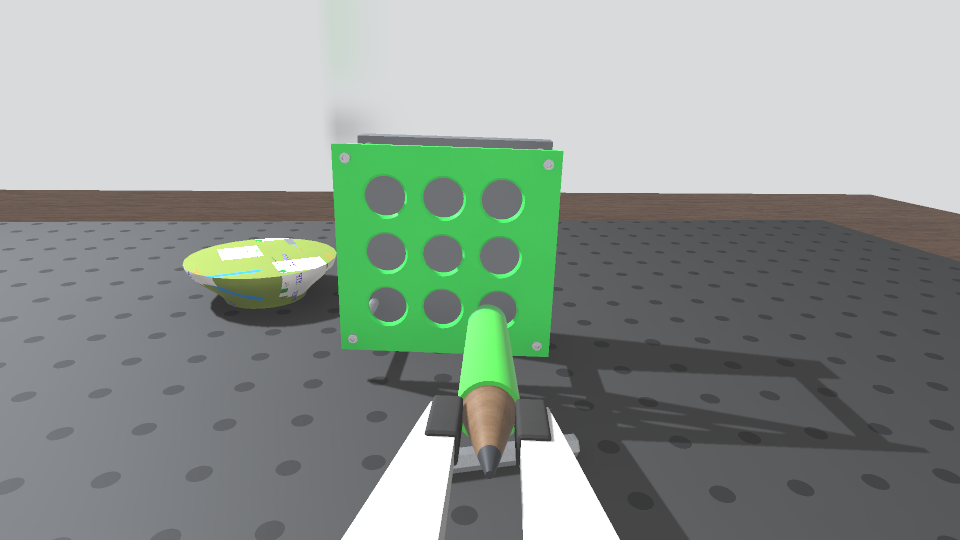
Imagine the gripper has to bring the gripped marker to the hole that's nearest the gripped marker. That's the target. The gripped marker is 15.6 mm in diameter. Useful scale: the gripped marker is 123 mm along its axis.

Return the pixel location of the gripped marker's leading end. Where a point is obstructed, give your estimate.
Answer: (487, 322)
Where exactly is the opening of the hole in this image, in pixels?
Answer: (497, 310)
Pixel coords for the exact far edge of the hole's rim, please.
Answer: (497, 328)
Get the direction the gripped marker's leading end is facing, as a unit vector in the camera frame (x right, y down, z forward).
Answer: [0.01, -0.13, 0.99]
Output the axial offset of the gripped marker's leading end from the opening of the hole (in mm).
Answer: 14.4 mm
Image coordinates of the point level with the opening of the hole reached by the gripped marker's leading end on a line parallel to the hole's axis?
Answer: (488, 309)
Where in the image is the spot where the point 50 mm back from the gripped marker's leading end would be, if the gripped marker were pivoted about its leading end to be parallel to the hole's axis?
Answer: (484, 384)
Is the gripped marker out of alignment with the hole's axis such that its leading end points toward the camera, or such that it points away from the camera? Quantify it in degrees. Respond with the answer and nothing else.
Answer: away, 10.2 degrees
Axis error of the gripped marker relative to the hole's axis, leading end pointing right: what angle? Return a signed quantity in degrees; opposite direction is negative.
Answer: -1.0
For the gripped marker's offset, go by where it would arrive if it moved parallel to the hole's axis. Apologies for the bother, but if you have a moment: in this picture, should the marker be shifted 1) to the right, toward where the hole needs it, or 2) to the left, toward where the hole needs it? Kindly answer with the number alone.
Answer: 1
